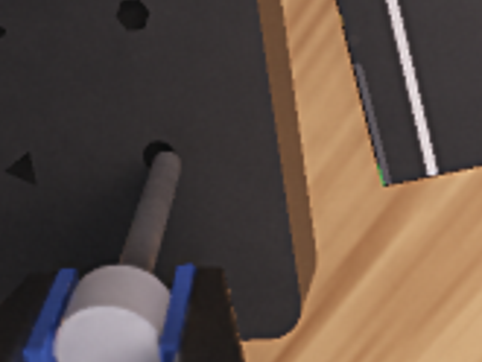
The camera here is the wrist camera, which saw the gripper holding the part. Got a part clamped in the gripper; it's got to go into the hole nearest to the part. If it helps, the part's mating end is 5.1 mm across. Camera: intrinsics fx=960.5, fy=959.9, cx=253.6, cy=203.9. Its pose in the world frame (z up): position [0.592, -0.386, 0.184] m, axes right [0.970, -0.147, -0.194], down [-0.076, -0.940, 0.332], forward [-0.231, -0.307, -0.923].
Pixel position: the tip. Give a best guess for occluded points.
[167, 162]

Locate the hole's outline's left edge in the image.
[143, 156]

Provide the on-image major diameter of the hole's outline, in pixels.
34 px

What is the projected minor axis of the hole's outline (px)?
31 px

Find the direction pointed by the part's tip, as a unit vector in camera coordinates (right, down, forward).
[0.04, -0.44, 0.90]

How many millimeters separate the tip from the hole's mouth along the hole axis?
5 mm

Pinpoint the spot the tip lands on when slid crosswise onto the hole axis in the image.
[152, 164]

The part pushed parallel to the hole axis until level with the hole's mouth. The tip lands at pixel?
[174, 155]

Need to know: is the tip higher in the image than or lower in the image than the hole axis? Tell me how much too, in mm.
0 mm

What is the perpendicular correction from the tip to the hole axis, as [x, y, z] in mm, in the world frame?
[-3.0, 0.0, 0.0]

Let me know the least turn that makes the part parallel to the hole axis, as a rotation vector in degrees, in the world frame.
[-8, -8, 0]

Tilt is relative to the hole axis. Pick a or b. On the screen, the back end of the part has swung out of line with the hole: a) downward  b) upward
a

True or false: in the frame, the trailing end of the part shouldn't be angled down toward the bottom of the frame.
True

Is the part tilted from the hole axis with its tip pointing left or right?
Left

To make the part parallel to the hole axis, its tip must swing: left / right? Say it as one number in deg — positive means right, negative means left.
9

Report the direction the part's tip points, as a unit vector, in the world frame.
[-0.13, 0.13, -0.98]

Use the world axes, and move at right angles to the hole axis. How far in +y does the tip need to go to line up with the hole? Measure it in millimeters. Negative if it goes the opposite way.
0

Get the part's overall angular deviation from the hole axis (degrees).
11°
